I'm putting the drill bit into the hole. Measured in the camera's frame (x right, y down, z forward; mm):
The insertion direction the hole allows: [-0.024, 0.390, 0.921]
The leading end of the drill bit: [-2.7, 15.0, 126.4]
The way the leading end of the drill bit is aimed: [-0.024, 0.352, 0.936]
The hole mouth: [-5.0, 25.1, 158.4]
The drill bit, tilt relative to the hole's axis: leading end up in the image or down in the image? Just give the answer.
up

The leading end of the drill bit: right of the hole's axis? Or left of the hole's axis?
right

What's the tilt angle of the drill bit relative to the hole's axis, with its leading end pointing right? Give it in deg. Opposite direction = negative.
0

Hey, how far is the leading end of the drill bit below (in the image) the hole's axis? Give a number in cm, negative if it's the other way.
0.31
